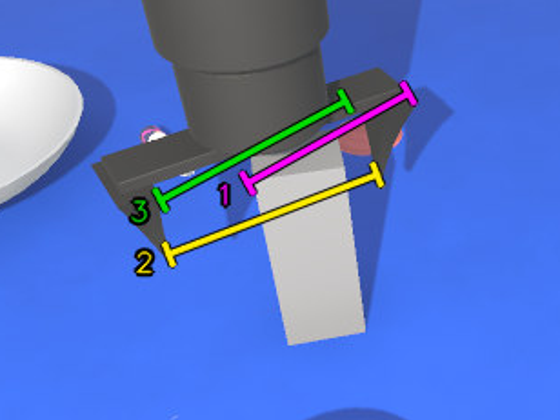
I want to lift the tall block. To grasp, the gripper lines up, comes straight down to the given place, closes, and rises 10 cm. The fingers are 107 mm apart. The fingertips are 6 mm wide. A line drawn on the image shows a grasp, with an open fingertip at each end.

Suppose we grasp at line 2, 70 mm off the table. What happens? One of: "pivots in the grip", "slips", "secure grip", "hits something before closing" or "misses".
secure grip
